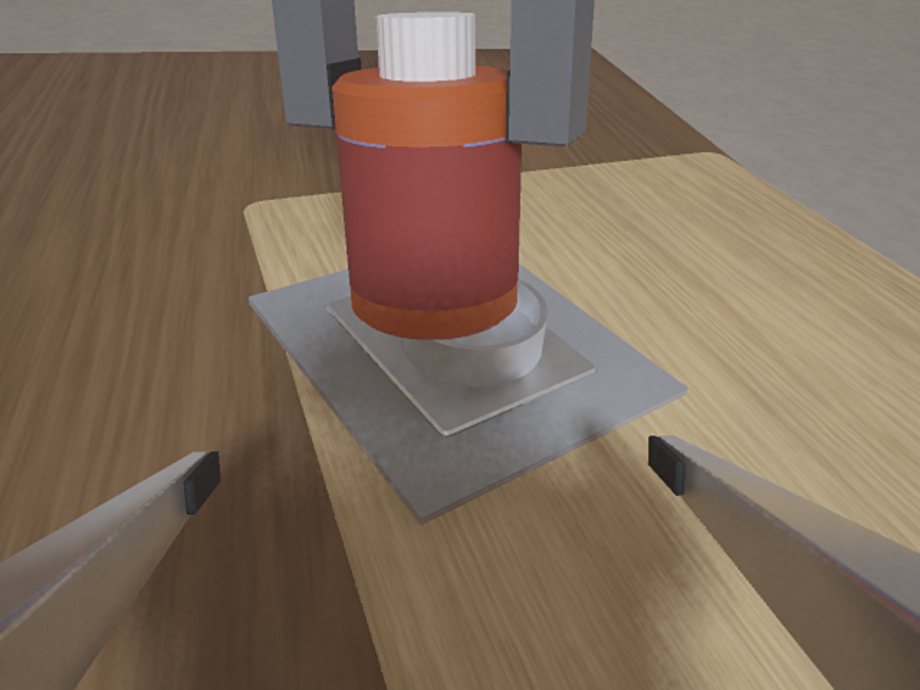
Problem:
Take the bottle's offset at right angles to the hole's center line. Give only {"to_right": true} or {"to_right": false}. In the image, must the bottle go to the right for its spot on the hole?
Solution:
{"to_right": true}
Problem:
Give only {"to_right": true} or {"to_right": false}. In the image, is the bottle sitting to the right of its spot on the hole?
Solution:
{"to_right": false}
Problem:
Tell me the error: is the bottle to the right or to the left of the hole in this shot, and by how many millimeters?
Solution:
To the left, 11.8 millimeters
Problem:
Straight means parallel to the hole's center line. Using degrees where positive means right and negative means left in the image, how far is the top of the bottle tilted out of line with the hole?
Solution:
-4°
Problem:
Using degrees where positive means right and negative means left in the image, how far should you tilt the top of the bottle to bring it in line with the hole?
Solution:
4°
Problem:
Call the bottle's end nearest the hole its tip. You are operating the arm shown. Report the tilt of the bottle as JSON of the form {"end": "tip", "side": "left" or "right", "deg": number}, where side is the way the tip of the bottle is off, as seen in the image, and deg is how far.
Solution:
{"end": "tip", "side": "right", "deg": 4}
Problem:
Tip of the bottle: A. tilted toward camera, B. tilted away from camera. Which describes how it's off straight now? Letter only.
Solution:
A
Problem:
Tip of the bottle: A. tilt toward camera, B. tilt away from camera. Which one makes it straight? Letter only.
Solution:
B
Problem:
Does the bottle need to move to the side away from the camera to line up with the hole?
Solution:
Yes
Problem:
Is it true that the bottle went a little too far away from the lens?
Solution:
No
